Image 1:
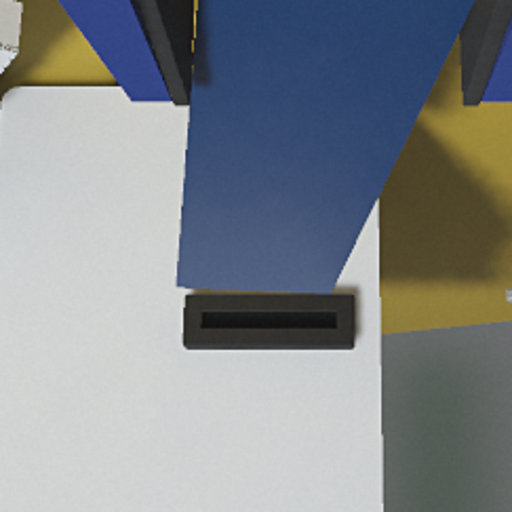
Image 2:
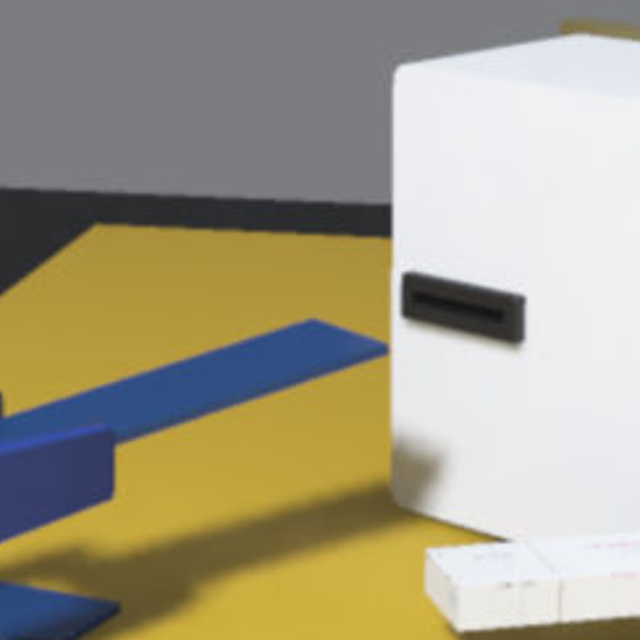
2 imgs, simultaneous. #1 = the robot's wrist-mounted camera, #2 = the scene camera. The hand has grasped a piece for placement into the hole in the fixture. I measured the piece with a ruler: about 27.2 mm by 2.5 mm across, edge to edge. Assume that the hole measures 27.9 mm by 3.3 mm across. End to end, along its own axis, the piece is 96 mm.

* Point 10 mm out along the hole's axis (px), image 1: (266, 310)
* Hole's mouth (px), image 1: (269, 319)
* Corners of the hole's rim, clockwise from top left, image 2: (411, 291), (503, 311), (502, 325), (411, 304)
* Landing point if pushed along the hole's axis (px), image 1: (265, 322)
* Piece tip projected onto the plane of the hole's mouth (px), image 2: (459, 306)
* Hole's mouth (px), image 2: (456, 308)
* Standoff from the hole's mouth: 36.1 mm
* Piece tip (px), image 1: (254, 284)
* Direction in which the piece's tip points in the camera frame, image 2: [0.80, -0.26, 0.54]

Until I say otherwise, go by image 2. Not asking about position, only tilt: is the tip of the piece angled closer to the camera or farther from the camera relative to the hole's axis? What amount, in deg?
10° closer

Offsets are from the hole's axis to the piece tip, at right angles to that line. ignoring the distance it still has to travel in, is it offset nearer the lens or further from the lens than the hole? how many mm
nearer the lens, 0.9 mm
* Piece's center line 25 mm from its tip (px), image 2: (260, 365)
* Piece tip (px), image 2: (351, 335)
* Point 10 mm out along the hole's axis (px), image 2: (427, 316)
